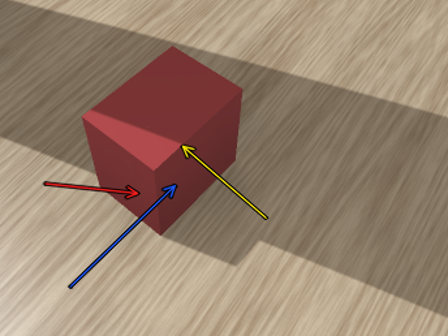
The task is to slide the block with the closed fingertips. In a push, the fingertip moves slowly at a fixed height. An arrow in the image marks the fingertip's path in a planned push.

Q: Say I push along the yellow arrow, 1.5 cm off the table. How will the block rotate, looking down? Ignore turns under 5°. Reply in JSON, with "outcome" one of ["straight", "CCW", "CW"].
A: {"outcome": "CCW"}
